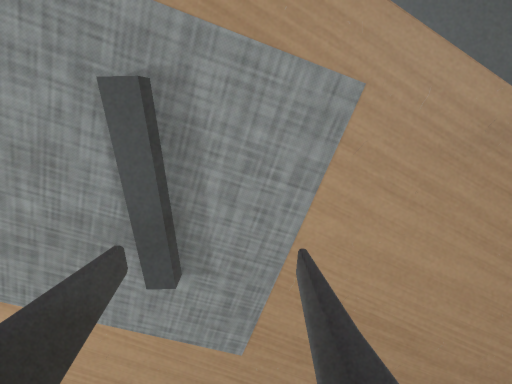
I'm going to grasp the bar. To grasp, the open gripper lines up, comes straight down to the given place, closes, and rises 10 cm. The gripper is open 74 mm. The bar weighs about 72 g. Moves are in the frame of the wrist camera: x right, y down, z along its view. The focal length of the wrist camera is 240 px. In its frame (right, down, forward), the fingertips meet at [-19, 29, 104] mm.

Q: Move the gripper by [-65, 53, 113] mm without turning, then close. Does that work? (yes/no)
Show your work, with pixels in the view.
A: Open fingertips: [122, 282] and [204, 283]
Their height above the table: 10 mm
Way in: clear.
The fingers overlap it by 8 mm from their tips.
Width at the pads: 25 mm
Once gripped, the pads press on it head-on.
Weight: about 72 g
Center of mass: [147, 196], 82 mm horizontally from the middle of where it's gripped
The pads can hold that.
Answer: yes

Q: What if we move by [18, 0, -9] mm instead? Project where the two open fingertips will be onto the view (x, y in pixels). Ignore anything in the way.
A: [158, 264] and [346, 268]

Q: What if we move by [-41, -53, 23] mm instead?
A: [71, 145] and [212, 148]

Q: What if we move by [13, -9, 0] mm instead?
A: [155, 237] and [326, 240]

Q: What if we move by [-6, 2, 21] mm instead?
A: [136, 250] and [278, 253]

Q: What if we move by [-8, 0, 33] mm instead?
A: [142, 242] and [272, 244]

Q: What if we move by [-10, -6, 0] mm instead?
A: [102, 245] and [273, 248]

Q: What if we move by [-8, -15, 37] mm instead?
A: [146, 214] and [272, 216]

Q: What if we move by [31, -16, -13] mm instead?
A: [189, 224] and [384, 228]
